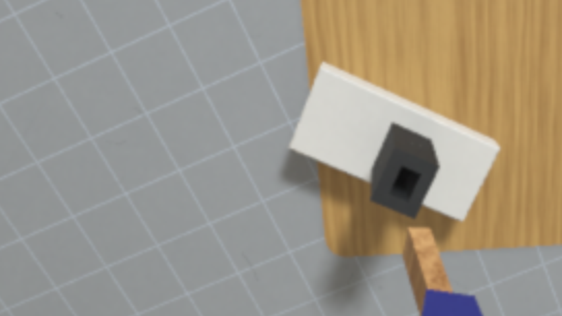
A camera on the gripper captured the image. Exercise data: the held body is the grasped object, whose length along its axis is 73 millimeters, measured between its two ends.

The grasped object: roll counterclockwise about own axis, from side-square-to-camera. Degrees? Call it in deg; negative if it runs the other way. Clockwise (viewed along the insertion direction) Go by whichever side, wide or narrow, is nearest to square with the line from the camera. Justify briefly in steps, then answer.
Across its tip, its midline runs from (406,241) to (424,241)
Square to the camera, that would run from (406,244) to (424,238)
So it's rolled about 25° clockwise
So: -25

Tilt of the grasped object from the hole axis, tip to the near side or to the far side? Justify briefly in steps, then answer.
If it were straight, the grasped object would be seen about 21° from end-on
It's seen about 38° from end-on
Its back end leans 38 - 21 = 17° to the far side, so its tip points to the near side
So: near side

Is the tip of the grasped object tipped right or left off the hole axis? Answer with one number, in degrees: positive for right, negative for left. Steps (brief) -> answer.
Tip at (415,241)
20 mm back along its center line: (429,283)
If it were straight, that would be at (419,267)
The difference has a component of 8.1 px right
At about 3.58 px/mm, that's 8.1 / 3.58 = 2.3 mm
Its back end leans asin(2.3 / 20) = 7° that way, so its tip points left
So: -7

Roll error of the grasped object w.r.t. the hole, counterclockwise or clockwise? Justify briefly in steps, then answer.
Across its tip, its midline runs from (406,241) to (424,241)
Matched to the hole, that would run from (407,239) to (423,243)
So it's rolled about 16° counterclockwise
So: counterclockwise
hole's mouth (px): (404,184)
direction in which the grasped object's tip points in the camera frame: [-0.19, -0.64, 0.75]

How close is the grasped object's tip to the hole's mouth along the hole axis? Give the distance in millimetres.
Hard to tell at this size: probably 53 to 81 mm. A closer look would settle it.
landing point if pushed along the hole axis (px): (408,185)
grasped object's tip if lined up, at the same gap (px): (411,239)
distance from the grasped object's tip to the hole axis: 1.3 mm
